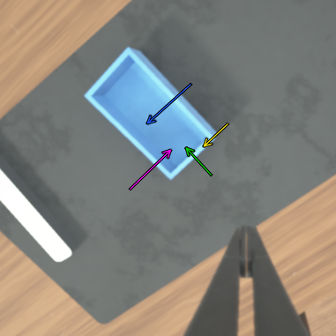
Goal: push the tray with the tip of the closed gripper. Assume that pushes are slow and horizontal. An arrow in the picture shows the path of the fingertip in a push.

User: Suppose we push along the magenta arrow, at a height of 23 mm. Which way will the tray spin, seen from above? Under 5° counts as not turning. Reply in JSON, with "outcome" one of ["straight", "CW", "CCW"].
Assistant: {"outcome": "CCW"}
